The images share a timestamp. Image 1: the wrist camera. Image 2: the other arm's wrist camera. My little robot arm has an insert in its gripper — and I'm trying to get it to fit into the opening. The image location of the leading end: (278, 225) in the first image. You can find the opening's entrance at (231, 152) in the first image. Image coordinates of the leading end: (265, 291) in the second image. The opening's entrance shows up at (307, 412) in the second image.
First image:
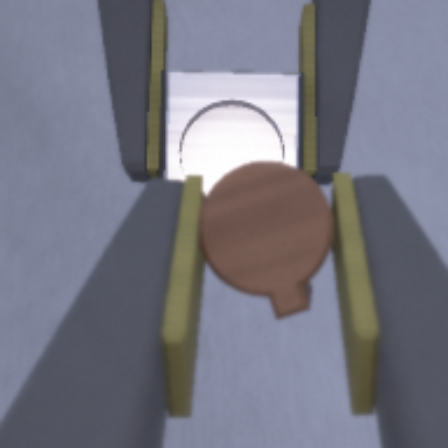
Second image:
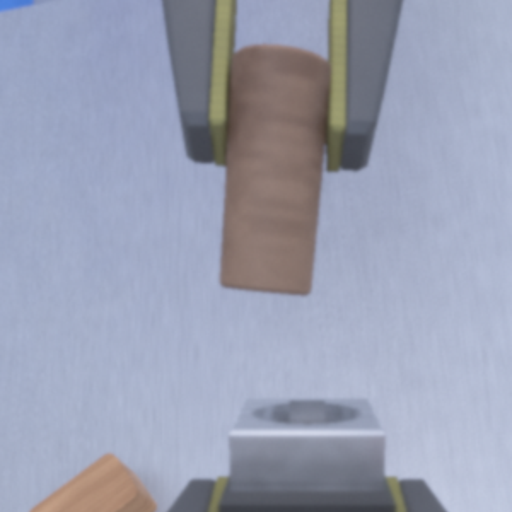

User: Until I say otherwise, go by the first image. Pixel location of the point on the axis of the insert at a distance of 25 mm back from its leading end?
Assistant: (267, 227)
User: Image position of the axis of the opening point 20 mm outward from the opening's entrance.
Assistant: (232, 139)
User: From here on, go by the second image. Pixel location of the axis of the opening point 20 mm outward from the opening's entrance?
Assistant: (307, 261)
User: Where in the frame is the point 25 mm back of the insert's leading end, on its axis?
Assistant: (279, 100)
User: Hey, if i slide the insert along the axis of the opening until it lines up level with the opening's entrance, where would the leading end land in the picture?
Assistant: (267, 399)
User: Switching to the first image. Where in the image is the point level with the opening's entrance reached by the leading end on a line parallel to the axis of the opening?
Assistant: (272, 225)
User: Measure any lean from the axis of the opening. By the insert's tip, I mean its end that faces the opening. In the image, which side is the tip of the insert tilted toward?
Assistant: Right
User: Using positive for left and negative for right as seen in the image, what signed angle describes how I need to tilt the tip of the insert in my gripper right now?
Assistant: 6°
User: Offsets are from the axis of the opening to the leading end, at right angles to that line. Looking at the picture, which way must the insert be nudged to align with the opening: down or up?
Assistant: Up
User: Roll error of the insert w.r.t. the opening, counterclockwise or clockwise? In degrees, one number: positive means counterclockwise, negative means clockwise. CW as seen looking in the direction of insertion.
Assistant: 19
